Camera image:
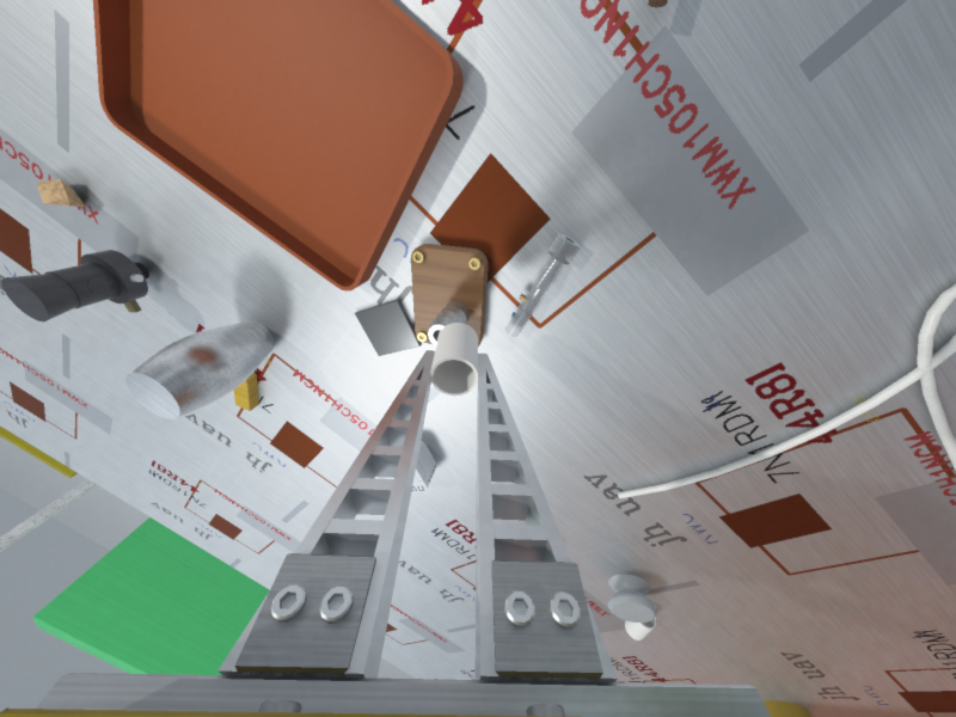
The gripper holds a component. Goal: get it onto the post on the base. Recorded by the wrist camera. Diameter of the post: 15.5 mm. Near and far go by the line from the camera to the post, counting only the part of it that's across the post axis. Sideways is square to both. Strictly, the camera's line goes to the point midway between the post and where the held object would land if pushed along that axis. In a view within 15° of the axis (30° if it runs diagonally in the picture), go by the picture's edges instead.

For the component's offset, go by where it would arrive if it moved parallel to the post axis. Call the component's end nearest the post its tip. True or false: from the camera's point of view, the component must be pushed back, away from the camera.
True
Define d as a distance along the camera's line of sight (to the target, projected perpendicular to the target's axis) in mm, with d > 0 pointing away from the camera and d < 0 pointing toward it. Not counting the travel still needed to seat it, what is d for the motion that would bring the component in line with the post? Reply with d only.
11
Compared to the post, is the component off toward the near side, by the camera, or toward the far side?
Toward the near side, 11 mm.
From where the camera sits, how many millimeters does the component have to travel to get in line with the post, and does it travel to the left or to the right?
8 mm, to the left
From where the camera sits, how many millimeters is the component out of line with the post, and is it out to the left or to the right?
8 mm, to the right
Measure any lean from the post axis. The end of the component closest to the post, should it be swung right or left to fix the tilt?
It should be swung right.
